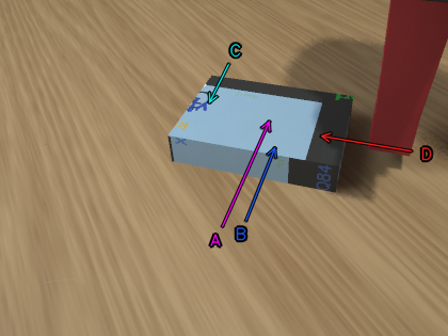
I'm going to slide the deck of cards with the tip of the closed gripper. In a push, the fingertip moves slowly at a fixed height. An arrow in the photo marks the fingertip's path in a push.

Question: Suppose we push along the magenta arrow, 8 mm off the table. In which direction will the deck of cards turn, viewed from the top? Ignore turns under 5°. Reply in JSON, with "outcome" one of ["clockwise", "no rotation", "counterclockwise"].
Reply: {"outcome": "no rotation"}
